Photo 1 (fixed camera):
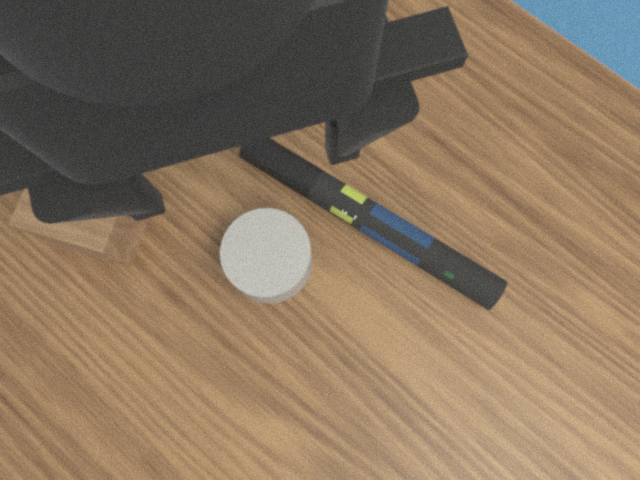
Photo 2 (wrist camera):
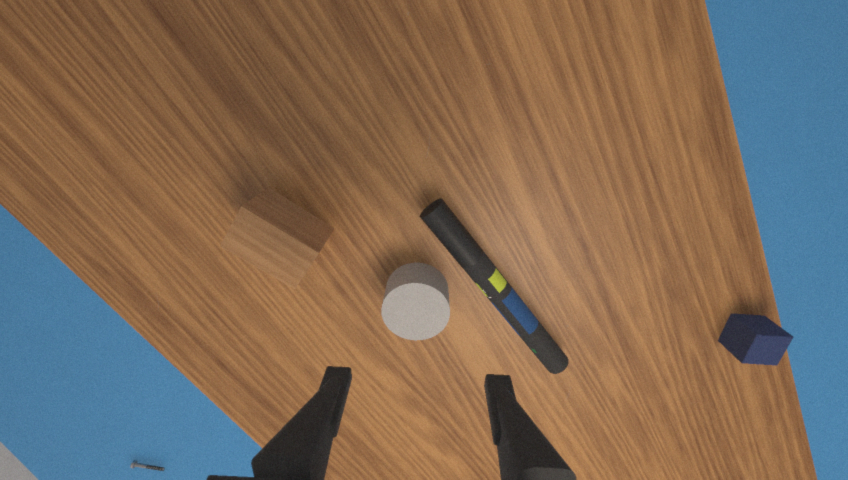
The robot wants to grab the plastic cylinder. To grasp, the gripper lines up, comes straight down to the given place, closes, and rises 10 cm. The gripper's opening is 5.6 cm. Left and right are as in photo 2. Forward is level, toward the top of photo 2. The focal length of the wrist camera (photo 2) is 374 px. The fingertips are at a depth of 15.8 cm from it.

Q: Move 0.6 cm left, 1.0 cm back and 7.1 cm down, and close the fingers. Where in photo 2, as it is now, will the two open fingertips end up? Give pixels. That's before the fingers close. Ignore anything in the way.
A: [367, 299] and [459, 304]

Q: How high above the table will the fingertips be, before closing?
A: 1.5 cm

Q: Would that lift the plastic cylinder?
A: Yes.

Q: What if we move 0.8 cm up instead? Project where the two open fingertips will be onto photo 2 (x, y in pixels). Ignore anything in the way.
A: [348, 387] and [487, 394]

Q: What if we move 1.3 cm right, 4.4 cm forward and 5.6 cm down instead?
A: [392, 226] and [501, 231]

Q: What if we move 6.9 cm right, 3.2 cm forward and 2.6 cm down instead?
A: [511, 278] and [637, 284]

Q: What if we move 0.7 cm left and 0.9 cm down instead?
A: [339, 358] and [465, 364]
